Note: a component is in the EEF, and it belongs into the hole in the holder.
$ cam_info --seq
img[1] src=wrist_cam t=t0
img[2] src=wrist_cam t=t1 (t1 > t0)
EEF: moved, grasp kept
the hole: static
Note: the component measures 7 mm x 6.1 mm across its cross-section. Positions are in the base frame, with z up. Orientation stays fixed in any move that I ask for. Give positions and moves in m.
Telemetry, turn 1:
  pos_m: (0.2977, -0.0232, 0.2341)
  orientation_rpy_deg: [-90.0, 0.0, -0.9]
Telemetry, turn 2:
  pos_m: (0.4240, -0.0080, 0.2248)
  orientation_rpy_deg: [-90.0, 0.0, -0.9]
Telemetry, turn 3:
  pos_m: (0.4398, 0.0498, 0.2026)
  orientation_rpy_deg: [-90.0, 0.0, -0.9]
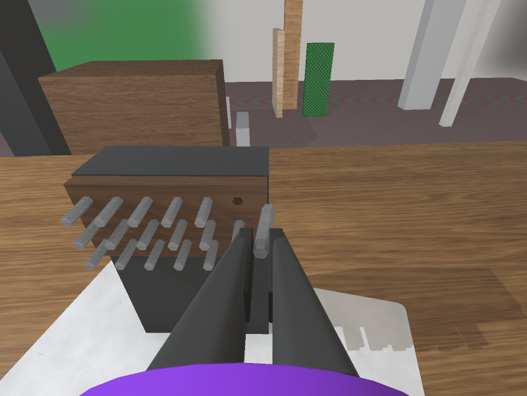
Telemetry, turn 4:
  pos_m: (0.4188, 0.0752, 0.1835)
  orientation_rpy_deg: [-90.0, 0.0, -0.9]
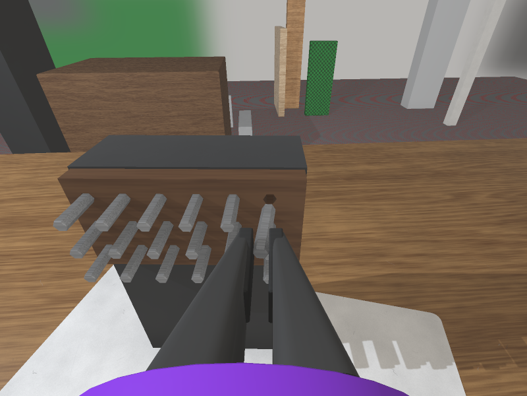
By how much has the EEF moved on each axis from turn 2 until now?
(-0.0052, 0.0832, -0.0413)
